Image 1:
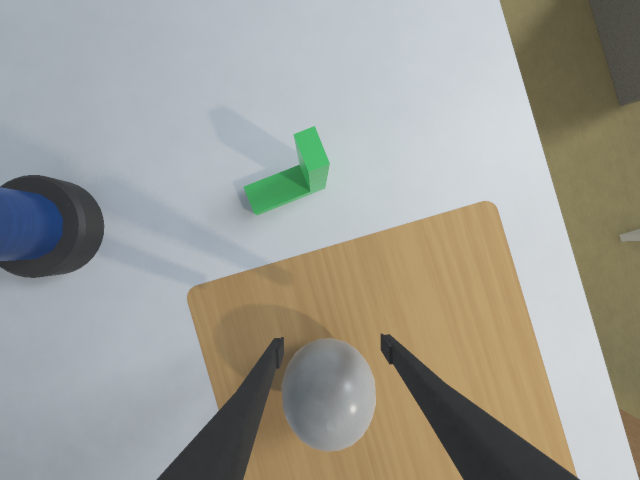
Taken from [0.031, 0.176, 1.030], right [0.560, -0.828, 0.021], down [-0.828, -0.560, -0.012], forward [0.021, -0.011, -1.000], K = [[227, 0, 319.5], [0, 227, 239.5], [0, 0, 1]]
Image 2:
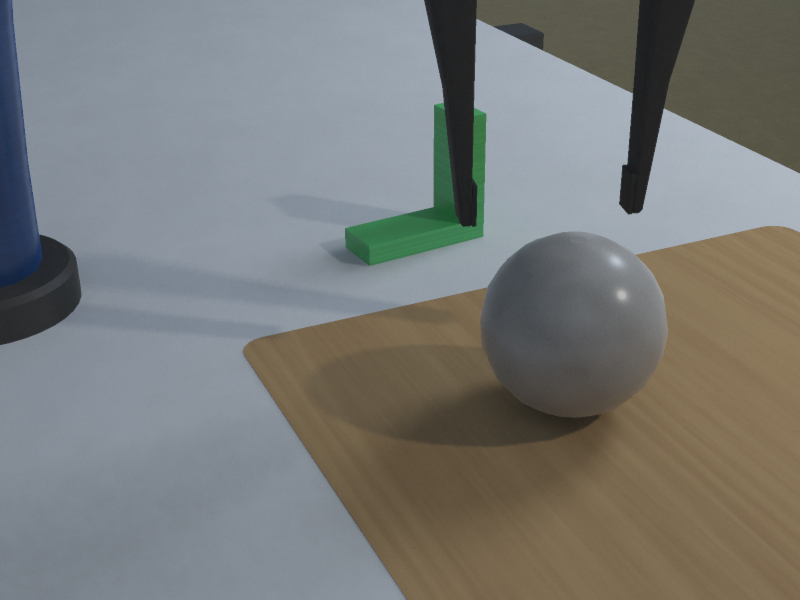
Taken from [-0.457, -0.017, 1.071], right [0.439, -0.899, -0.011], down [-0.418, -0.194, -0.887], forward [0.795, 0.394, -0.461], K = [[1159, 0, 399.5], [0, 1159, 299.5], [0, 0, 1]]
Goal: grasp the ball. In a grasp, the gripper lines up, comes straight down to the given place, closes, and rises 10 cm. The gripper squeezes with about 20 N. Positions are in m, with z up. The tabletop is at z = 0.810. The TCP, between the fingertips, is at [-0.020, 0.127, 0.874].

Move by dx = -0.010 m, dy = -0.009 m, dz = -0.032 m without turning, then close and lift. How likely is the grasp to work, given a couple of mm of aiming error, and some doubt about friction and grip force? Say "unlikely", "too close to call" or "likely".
unlikely

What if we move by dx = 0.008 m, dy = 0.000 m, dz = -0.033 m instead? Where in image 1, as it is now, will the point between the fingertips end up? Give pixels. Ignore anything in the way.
[334, 317]

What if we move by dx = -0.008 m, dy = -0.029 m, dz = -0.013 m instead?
[357, 366]
